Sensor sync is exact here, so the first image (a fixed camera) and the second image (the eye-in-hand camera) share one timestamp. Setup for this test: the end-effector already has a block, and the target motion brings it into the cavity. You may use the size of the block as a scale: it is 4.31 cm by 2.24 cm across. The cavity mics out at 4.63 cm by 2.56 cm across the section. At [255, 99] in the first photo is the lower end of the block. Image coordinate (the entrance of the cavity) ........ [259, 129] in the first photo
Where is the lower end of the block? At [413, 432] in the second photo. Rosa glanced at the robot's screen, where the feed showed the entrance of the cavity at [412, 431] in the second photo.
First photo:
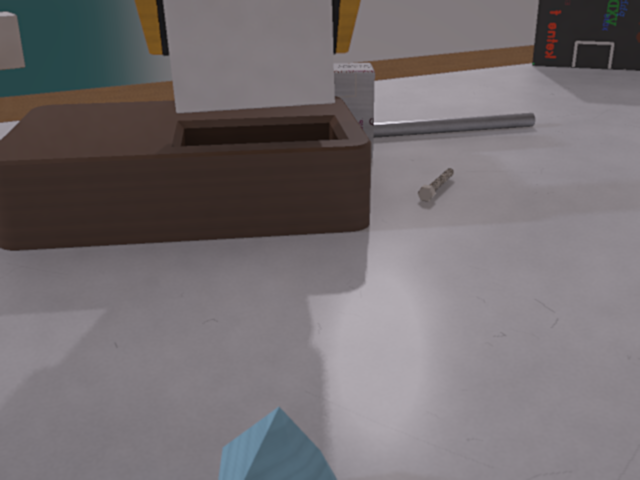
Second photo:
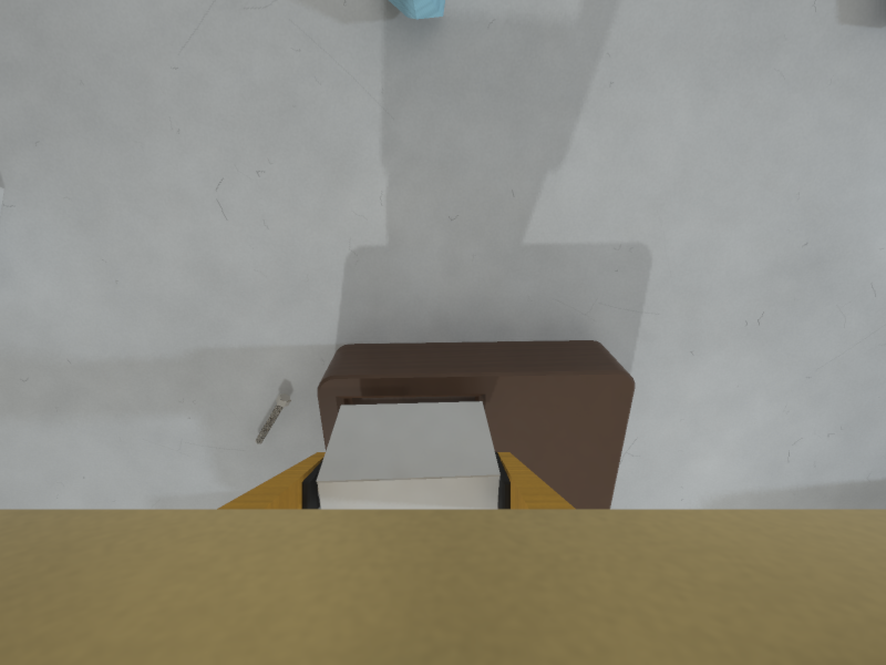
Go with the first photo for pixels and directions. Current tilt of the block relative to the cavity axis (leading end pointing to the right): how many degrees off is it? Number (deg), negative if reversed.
2

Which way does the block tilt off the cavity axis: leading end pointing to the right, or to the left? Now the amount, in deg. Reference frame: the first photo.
2° right

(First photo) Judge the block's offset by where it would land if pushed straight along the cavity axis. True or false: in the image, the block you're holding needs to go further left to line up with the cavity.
False

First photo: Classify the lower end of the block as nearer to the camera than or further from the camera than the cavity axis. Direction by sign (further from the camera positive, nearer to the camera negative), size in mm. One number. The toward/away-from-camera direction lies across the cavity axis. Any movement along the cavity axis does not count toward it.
-7.7

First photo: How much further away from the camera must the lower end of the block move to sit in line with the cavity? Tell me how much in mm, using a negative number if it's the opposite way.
7.7

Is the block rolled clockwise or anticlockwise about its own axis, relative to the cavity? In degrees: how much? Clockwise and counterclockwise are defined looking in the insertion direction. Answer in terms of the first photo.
0°

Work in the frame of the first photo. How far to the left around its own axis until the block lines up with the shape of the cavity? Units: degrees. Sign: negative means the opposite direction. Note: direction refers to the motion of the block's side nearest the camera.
0
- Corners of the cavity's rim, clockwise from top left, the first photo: [183, 122], [329, 116], [341, 137], [179, 144]
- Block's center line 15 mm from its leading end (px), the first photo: [251, 46]
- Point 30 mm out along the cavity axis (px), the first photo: [254, 26]
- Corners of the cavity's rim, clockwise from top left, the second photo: [342, 401], [479, 399], [477, 459], [349, 462]
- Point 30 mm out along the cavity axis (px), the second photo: [407, 497]
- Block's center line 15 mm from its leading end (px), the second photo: [412, 466]
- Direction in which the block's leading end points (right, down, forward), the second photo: [-0.05, -0.40, 0.92]
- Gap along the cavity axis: 10.8 mm
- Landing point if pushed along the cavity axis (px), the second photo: [414, 413]
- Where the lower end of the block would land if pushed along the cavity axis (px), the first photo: [256, 136]
